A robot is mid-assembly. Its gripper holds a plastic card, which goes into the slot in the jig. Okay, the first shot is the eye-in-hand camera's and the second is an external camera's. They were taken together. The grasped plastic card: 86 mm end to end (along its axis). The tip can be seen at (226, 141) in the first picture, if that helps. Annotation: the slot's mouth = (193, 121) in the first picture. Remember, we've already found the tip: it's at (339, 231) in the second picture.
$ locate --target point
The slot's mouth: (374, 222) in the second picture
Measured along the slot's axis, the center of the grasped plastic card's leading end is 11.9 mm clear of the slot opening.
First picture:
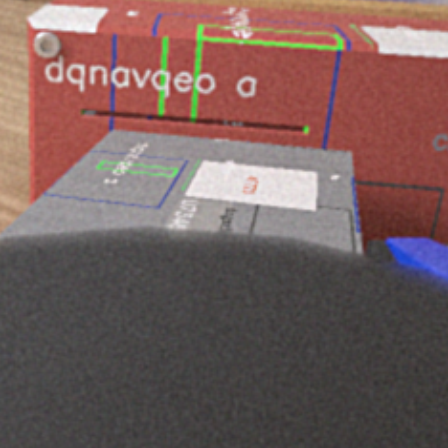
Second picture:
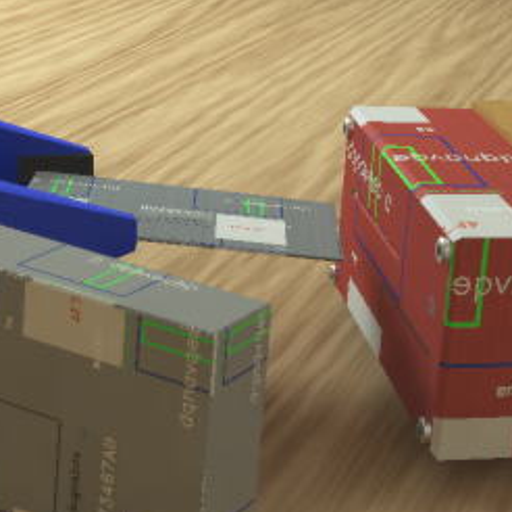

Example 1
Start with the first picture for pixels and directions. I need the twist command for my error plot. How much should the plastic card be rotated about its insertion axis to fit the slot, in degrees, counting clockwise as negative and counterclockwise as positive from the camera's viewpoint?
-3°
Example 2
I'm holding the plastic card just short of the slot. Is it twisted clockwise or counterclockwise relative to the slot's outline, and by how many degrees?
Counterclockwise, 3 degrees.
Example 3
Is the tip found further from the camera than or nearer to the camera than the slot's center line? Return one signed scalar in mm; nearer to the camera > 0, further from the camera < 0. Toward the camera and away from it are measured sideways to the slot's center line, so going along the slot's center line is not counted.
-0.7
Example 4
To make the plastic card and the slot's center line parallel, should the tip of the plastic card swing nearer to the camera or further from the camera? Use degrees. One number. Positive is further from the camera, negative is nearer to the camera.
-4
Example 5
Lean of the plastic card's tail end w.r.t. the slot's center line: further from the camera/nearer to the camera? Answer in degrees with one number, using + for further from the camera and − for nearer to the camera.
-4
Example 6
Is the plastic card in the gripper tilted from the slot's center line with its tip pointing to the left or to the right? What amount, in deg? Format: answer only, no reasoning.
10° right
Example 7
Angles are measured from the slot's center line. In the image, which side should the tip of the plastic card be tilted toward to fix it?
Left
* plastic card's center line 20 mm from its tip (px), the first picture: (212, 172)
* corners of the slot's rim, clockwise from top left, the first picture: (87, 110), (301, 127), (300, 132), (87, 115)
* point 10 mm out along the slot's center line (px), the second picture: (339, 221)
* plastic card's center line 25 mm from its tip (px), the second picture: (249, 221)
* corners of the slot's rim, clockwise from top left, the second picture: (353, 190), (397, 253), (397, 257), (353, 194)
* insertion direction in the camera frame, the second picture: [0.95, 0.04, 0.30]
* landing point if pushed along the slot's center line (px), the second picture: (380, 231)
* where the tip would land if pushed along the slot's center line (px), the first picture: (225, 124)
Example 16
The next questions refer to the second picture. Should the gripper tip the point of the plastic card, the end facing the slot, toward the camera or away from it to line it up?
Away from it
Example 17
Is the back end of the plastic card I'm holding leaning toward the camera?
No.
